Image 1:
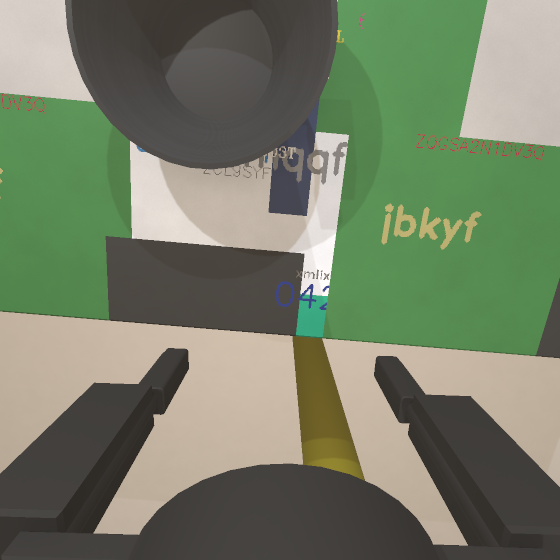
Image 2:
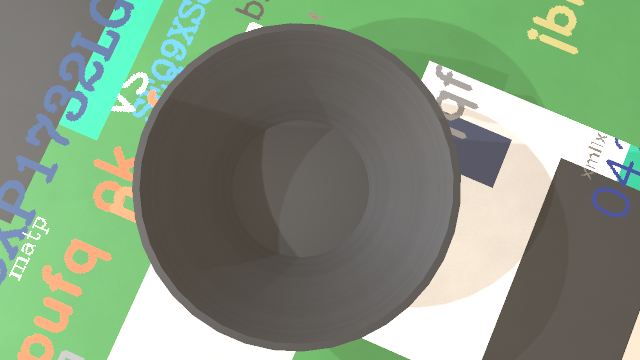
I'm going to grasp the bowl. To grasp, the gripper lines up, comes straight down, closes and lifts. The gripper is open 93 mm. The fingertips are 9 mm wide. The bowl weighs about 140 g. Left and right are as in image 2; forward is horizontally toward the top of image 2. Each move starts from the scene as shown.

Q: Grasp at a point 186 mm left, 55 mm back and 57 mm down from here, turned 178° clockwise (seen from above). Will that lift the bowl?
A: No

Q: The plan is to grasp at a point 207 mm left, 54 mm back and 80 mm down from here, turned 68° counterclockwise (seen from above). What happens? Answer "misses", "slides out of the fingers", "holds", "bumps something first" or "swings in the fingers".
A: bumps something first

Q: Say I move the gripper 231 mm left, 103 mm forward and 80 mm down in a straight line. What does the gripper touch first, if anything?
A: The bowl

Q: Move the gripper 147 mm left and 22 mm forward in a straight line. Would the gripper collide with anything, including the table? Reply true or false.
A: false
